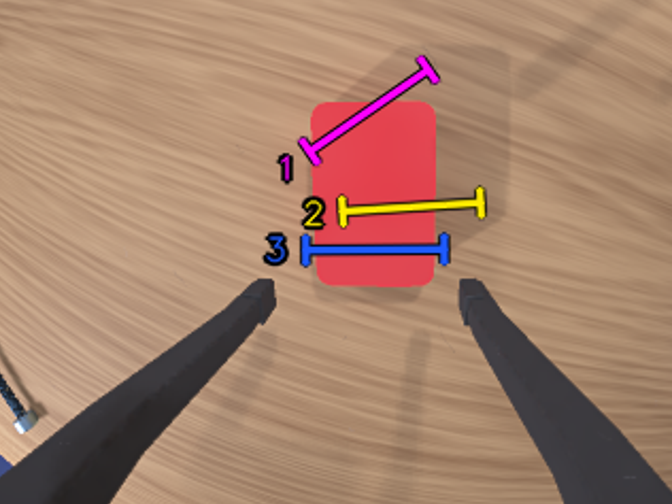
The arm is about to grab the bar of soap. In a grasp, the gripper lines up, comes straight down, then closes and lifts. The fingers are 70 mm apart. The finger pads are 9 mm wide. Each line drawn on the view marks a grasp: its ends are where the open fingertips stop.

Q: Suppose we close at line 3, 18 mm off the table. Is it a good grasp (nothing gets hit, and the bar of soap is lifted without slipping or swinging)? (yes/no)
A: yes
